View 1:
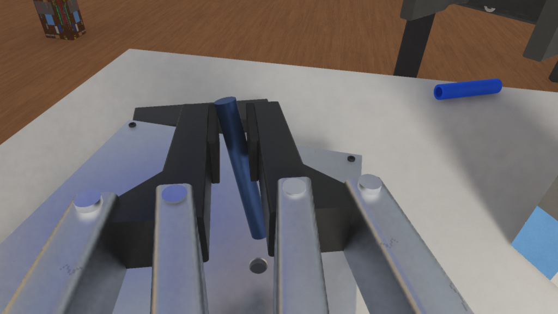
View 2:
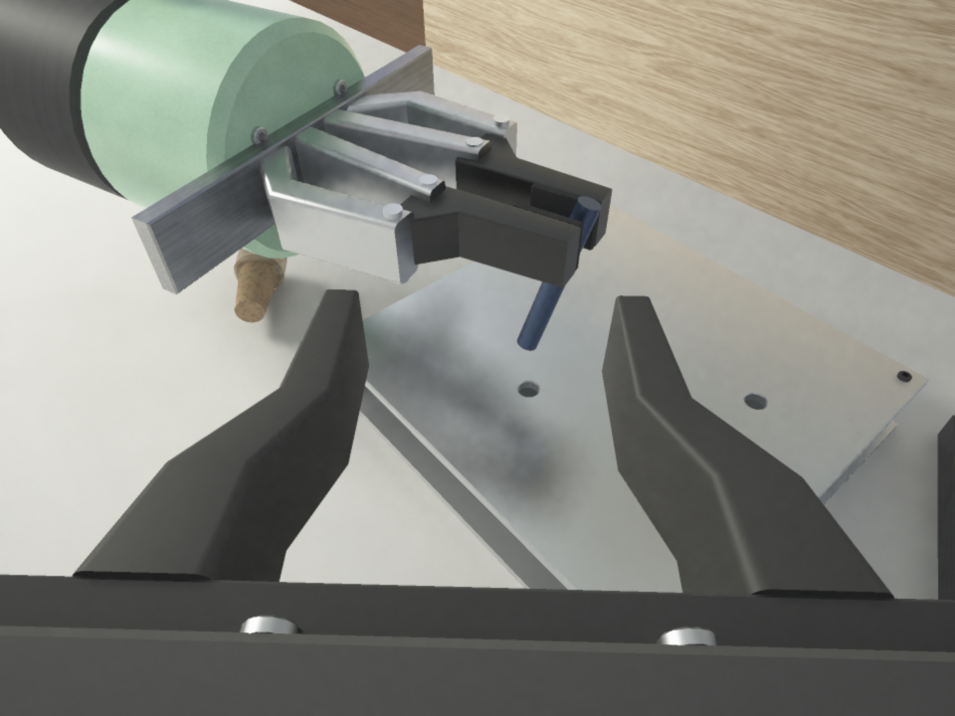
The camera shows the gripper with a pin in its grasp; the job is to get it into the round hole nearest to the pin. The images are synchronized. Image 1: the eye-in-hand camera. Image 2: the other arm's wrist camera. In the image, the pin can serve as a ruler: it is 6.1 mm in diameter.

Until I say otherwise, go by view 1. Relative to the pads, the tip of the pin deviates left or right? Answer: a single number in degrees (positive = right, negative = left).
11
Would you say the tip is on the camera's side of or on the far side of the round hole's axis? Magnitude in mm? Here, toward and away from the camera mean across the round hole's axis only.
camera's side, 1 mm
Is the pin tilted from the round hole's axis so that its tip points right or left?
right
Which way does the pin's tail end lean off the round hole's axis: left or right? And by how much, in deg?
left, 12°
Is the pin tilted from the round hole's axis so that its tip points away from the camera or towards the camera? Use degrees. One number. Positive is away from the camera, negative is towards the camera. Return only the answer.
-12
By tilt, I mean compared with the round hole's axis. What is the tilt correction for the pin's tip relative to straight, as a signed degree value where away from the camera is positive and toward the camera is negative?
+12°
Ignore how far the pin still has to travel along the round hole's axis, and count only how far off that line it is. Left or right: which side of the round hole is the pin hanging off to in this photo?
right
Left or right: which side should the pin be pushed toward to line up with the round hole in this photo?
left
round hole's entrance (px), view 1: (258, 265)
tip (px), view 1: (260, 233)
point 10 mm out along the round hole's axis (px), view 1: (258, 248)
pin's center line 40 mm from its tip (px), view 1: (230, 120)
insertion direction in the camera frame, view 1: [-0.04, 0.79, 0.61]
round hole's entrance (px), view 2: (528, 388)
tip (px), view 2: (526, 343)
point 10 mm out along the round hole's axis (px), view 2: (530, 366)
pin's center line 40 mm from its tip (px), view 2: (580, 224)
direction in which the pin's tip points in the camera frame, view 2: [-0.28, 0.72, 0.64]
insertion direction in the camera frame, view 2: [0.01, 0.70, 0.71]
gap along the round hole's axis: 19 mm
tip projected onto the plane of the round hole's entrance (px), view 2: (524, 388)
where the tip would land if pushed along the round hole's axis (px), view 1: (260, 268)
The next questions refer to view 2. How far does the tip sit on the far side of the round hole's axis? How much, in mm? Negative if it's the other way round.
0
